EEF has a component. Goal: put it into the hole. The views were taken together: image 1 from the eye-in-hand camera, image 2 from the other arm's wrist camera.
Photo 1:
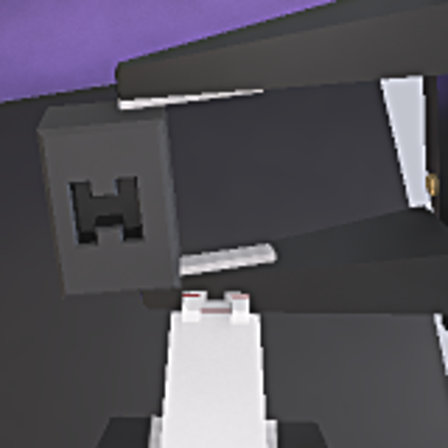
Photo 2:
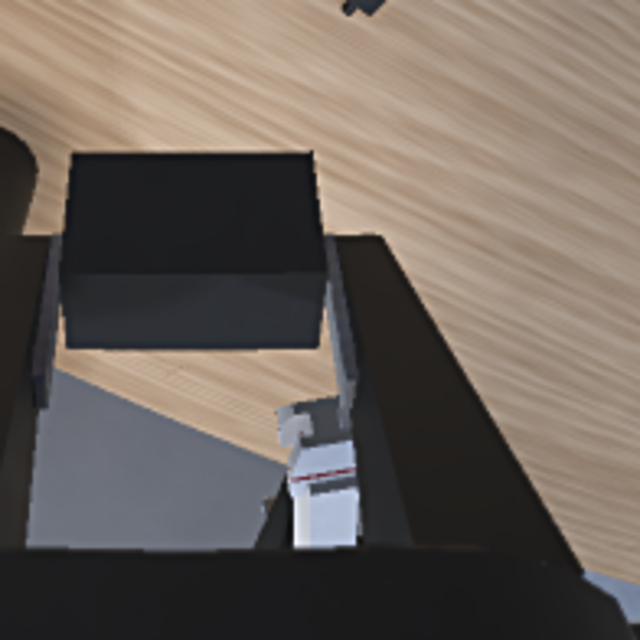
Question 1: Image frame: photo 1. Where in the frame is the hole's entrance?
[105, 213]
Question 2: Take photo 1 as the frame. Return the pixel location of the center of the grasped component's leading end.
[215, 310]
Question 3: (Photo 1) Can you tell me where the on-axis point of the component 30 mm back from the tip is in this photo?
[213, 413]
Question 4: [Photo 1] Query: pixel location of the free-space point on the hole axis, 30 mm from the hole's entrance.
[91, 285]
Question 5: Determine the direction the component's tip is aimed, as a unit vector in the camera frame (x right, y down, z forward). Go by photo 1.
[0.00, -0.35, 0.94]
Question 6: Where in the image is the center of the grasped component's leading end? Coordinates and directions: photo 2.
[324, 421]
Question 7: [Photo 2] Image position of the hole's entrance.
[190, 288]
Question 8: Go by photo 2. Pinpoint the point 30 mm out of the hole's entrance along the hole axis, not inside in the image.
[189, 414]
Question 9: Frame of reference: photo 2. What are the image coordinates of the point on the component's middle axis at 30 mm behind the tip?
[322, 524]
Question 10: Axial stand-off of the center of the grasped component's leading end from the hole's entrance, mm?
7.1 mm
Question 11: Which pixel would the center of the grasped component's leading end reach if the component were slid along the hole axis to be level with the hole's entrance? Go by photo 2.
[329, 389]
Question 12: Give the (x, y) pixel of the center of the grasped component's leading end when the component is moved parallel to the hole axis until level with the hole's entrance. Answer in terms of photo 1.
[214, 292]
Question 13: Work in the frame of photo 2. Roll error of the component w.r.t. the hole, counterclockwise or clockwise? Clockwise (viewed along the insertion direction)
Clockwise
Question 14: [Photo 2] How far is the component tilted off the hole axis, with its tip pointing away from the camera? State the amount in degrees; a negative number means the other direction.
-3.0
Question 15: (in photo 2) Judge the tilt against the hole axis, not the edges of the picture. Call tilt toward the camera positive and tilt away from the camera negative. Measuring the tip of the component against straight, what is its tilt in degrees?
+3.0°
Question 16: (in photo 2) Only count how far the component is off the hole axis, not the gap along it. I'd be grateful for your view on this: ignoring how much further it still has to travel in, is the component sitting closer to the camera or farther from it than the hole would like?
closer
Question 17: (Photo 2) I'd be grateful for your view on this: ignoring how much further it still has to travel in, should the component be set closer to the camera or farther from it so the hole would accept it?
farther
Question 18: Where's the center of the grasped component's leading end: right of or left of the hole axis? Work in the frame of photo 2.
Right
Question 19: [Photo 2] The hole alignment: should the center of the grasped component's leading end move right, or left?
Left
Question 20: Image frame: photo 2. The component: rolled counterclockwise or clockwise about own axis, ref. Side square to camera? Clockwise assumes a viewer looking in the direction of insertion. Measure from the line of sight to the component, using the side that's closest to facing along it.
Clockwise
